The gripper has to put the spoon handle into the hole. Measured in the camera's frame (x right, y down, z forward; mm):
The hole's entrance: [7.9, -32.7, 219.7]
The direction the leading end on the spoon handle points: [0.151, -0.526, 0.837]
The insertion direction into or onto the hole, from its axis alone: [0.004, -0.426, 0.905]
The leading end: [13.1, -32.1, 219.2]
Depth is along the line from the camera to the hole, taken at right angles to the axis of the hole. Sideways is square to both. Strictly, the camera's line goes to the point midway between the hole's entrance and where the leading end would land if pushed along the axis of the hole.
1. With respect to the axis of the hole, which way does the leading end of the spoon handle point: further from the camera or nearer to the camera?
Nearer
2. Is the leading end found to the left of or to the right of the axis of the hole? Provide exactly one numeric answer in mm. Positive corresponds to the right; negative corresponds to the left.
5.1
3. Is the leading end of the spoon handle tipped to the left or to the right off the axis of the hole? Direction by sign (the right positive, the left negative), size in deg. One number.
9
